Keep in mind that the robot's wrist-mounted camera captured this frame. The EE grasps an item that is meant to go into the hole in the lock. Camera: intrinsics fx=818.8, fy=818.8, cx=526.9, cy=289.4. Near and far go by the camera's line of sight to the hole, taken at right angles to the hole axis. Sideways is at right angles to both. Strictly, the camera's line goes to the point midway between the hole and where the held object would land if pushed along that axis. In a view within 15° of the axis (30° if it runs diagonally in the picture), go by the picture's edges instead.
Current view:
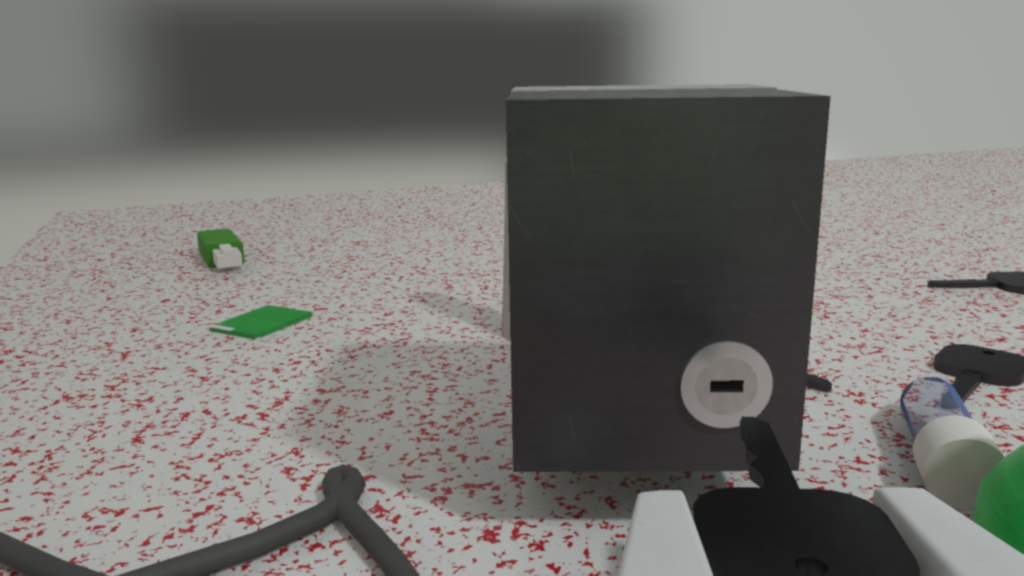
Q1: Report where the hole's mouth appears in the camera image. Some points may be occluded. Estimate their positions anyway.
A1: [726, 386]

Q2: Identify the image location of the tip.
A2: [747, 422]

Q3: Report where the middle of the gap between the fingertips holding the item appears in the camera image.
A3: [777, 502]

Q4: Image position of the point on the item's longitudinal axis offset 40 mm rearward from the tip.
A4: [793, 535]

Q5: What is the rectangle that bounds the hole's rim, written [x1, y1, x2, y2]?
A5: [709, 380, 743, 392]

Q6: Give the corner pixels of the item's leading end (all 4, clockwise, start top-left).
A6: [742, 416], [753, 416], [752, 429], [741, 428]

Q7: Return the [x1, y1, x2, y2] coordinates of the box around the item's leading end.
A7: [741, 416, 753, 429]

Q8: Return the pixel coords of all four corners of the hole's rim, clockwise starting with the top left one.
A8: [710, 380], [743, 380], [743, 392], [709, 392]

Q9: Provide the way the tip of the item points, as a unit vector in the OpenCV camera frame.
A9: [0.11, -0.22, 0.97]

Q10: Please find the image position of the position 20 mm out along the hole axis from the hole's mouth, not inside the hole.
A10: [751, 429]

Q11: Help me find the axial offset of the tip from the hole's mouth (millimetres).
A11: 17 mm

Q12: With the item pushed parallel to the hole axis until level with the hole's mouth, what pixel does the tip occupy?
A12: [726, 386]

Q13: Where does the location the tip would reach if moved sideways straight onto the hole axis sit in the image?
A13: [747, 422]

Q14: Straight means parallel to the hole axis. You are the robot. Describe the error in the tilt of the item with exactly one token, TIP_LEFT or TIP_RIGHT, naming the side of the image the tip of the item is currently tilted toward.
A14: TIP_RIGHT

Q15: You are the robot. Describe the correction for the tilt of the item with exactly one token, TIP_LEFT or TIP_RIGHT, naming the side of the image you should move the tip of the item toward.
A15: TIP_LEFT

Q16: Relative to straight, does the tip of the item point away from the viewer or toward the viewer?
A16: away

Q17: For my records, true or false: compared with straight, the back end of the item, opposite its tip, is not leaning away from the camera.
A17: True

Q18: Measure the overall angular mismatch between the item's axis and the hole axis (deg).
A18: 5.7 degrees
